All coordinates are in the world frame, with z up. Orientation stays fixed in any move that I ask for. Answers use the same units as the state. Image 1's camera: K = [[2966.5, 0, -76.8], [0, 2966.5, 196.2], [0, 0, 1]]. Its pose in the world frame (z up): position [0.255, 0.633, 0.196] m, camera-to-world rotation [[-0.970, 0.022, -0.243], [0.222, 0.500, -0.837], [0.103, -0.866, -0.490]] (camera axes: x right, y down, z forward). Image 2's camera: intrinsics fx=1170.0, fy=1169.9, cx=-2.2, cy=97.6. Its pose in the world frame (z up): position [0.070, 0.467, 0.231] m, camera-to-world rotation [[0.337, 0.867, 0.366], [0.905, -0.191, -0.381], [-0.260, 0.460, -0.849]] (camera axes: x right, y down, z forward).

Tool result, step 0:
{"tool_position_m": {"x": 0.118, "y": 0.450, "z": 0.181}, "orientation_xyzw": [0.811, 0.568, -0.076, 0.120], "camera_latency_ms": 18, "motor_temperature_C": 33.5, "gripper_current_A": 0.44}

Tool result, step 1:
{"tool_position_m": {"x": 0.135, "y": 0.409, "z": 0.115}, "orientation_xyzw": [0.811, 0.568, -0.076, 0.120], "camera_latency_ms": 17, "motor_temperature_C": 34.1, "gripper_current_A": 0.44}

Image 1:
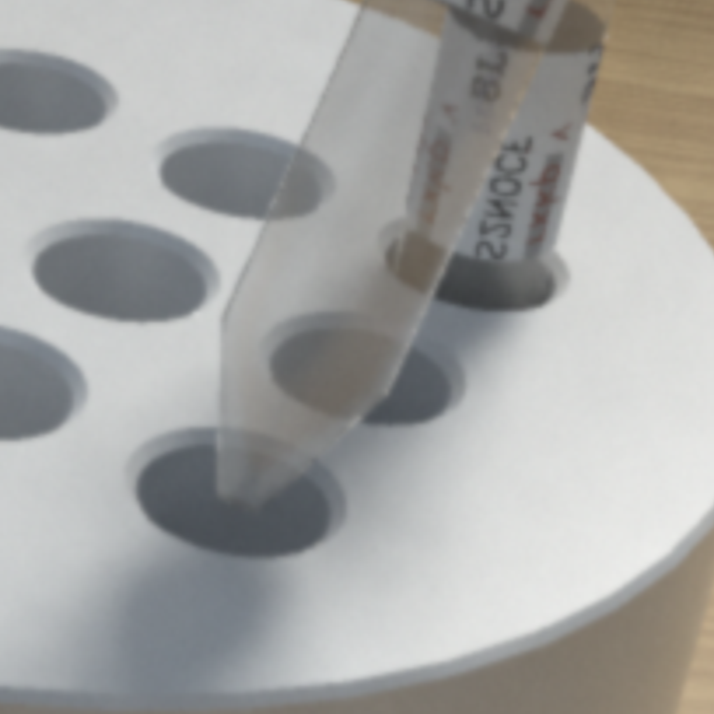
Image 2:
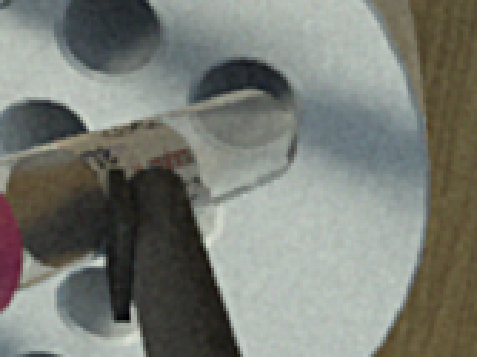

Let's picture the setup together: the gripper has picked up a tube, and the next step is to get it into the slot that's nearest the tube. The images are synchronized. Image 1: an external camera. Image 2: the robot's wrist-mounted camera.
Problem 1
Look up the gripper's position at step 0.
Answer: {"x": 0.118, "y": 0.450, "z": 0.181}

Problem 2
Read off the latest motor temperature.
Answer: 34.1 C

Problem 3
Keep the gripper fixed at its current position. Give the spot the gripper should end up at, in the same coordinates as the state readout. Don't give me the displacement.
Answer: {"x": 0.135, "y": 0.409, "z": 0.115}
